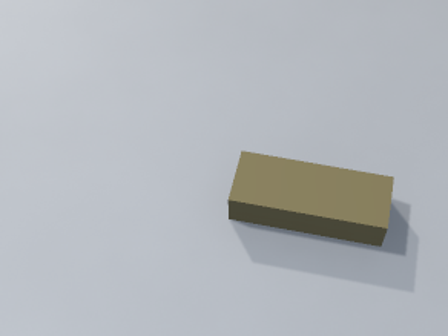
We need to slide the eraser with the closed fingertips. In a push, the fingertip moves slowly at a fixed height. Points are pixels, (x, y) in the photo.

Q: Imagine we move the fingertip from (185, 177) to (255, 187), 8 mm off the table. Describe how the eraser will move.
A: It slides along with almost no turn.
